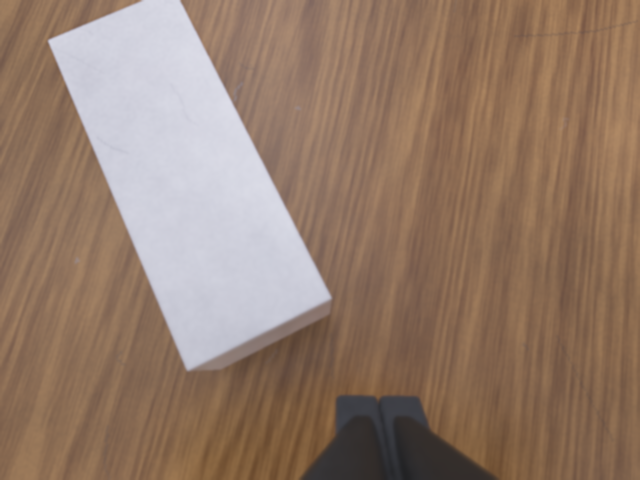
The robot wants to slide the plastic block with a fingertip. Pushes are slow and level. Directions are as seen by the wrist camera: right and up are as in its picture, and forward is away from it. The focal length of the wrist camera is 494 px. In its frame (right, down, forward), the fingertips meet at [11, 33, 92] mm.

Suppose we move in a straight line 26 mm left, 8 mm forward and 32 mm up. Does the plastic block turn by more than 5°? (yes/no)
no

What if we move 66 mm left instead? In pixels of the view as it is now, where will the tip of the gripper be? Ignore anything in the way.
[25, 418]

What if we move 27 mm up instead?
[377, 276]
